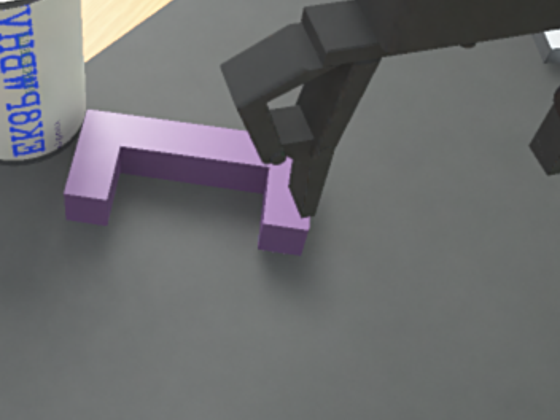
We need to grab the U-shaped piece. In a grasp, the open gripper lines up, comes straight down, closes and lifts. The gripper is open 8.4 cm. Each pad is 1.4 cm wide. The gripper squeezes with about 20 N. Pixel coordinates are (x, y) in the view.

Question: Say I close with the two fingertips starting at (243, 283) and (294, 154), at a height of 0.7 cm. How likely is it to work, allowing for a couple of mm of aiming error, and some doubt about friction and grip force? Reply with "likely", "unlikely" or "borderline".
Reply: borderline
